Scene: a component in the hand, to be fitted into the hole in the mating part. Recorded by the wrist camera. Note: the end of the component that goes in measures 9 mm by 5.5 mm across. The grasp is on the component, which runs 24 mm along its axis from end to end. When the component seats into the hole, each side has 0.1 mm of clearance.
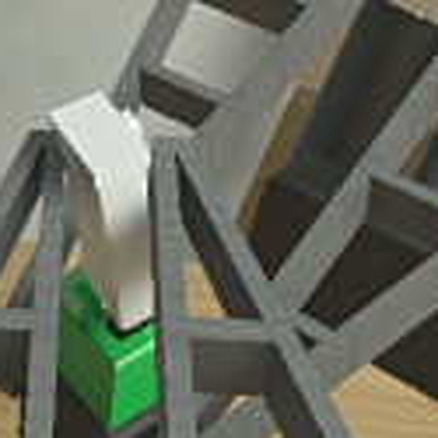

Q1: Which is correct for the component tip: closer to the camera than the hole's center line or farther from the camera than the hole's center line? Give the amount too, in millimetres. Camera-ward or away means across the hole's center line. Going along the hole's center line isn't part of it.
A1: 0.9 mm closer
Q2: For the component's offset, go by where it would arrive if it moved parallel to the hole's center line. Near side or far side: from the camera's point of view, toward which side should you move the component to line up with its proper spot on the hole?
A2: Far side
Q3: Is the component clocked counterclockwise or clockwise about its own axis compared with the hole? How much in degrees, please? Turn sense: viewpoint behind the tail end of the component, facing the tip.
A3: 10° clockwise
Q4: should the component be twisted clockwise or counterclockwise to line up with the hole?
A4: counterclockwise
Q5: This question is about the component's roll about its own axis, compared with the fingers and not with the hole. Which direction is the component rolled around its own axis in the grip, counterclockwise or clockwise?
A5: counterclockwise
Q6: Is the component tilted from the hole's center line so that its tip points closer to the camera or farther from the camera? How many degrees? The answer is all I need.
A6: 3° farther
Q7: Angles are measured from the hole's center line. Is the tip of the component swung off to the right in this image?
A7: Yes.
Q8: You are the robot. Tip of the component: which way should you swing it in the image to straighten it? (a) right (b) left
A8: b
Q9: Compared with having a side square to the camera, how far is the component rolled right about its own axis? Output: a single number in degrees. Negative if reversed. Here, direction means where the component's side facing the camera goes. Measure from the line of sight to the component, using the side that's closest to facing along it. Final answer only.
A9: +20
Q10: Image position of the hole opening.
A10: (113, 303)
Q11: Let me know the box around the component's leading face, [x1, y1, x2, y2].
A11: [84, 256, 166, 333]
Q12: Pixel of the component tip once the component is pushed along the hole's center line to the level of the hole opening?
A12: (123, 310)
